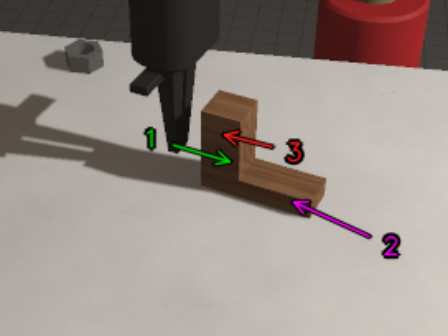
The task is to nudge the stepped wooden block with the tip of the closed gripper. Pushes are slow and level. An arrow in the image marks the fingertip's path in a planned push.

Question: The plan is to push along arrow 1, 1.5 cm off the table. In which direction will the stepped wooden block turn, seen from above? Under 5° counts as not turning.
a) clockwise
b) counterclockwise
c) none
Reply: c
